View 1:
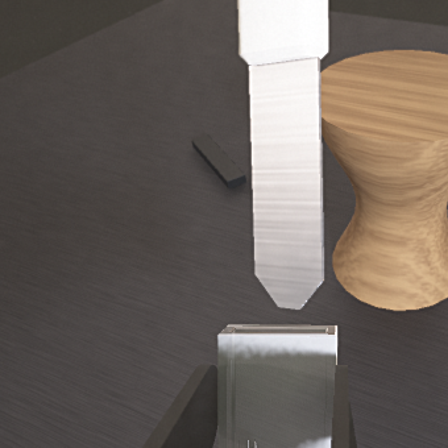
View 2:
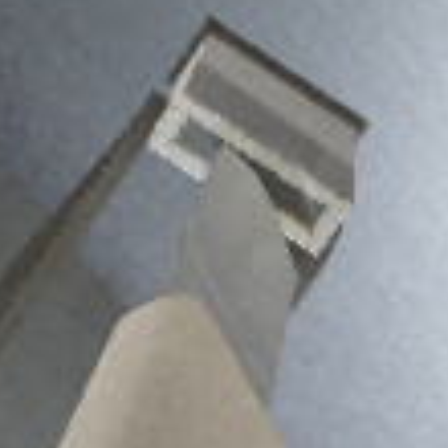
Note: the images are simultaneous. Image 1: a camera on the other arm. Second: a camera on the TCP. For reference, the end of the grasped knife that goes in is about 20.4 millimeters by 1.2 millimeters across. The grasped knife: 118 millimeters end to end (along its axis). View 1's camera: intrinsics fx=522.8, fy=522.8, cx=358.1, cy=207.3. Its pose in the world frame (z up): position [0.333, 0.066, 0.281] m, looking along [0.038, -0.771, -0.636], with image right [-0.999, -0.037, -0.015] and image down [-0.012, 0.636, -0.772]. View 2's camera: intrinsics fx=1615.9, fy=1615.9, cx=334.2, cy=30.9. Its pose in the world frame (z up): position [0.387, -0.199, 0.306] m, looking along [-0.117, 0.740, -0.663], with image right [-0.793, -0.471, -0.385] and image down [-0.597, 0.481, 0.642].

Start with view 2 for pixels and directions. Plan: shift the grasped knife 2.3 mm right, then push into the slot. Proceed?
Not yet. That move goes the wrong way. Tilt the grasped knife's rear end 2° right, pivoting on its tip. Turn it 29° counterclockwise, as seen from its rear end. Shift the grasped knife 2.3 mm left. Then push it straight in.
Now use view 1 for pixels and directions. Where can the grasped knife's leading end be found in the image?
[289, 308]
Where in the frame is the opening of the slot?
[279, 329]
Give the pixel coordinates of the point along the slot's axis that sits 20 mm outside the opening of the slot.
[280, 250]
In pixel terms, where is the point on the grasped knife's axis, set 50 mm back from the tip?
[284, 108]
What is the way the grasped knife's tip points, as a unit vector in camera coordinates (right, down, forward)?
[0.01, 1.00, 0.07]
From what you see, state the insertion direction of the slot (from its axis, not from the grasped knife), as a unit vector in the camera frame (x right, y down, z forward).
[-0.01, 1.00, 0.03]
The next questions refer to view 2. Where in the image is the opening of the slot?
[250, 175]
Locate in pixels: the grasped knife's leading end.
[264, 193]
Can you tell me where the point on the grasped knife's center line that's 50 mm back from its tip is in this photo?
[217, 344]
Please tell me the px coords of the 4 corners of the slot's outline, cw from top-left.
[189, 118], [327, 208], [311, 231], [173, 141]
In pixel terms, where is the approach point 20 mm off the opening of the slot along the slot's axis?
[240, 222]
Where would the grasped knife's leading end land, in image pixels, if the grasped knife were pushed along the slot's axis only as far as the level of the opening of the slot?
[266, 181]
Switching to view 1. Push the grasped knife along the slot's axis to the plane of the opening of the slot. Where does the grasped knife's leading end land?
[289, 328]
